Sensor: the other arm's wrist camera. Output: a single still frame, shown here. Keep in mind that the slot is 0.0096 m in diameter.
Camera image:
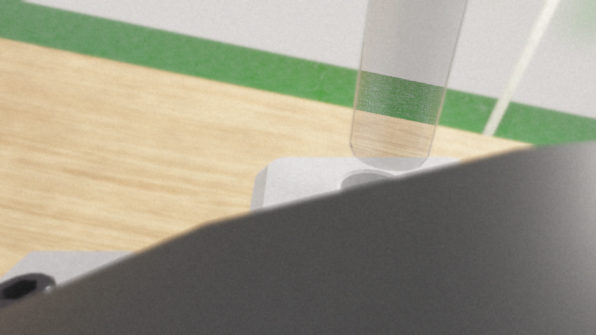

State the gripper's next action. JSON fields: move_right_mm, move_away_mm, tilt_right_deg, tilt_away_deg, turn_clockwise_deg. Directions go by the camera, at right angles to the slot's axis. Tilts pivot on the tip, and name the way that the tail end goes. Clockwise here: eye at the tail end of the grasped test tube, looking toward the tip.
{"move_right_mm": -1.4, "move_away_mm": 10.2, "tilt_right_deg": -3, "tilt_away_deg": -2, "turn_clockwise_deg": 0}
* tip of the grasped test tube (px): x=387, y=153
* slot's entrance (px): x=372, y=186
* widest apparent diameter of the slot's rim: 65 px
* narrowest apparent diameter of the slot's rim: 33 px
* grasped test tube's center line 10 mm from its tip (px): x=404, y=66
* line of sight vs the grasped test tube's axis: 65 degrees
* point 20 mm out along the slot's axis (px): x=387, y=51
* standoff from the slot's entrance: 11 mm
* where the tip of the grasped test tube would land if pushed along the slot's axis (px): x=377, y=229
